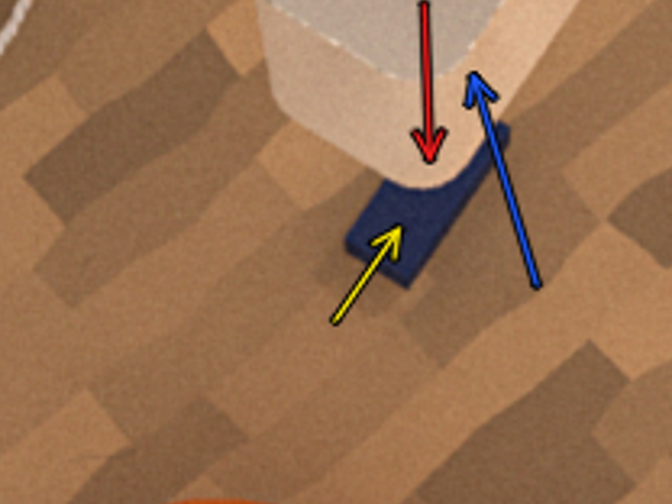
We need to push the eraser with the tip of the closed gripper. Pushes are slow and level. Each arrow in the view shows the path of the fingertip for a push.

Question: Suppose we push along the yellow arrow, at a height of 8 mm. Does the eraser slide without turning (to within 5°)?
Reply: Yes.

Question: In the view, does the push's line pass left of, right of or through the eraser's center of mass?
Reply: Through it

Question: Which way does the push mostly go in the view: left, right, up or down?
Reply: up

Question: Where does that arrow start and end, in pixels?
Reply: From (335, 320) to (398, 229)
